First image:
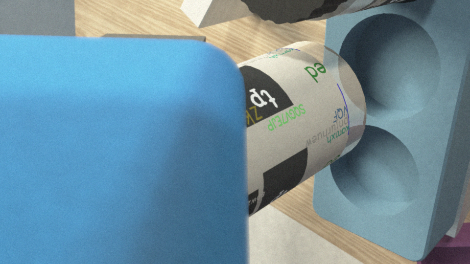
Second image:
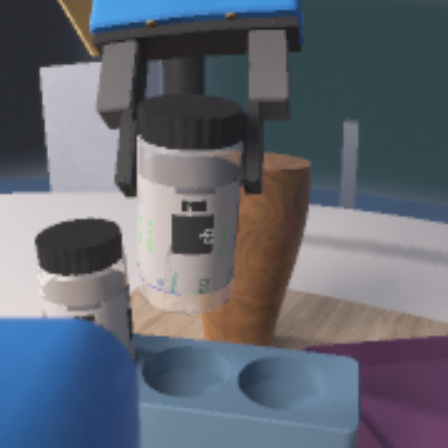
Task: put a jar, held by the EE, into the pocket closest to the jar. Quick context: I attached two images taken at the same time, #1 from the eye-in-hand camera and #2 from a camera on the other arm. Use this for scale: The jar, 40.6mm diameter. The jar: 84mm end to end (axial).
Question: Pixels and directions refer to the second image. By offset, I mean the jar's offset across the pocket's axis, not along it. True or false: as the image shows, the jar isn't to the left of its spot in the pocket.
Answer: True
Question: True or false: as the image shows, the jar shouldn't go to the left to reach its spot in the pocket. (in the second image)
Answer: False
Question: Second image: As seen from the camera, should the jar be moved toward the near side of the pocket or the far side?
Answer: far
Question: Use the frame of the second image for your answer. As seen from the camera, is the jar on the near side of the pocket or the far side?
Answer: near
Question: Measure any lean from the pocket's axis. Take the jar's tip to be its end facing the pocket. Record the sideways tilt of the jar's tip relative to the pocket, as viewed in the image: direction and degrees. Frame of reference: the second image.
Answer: Left, 3.9°
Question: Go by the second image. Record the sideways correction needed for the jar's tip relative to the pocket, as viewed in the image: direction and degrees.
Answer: Right, 3.9°
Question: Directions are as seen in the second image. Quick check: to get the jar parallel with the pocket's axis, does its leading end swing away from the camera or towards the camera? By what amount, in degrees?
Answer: 4.8° towards
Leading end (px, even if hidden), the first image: [317, 99]
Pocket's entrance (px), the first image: [385, 68]
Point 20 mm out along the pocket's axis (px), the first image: [359, 80]
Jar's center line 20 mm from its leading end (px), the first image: [276, 120]
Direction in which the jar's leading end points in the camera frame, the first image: [0.74, -0.37, 0.56]
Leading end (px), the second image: [185, 290]
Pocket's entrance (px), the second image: [186, 370]
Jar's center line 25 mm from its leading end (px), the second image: [187, 240]
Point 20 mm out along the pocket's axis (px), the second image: [185, 335]
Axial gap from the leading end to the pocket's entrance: 44.2 mm
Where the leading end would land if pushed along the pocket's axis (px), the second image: [188, 372]
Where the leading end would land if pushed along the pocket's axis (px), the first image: [380, 71]
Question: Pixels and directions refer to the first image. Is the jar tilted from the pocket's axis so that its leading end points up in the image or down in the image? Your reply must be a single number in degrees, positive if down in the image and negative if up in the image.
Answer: -2.0
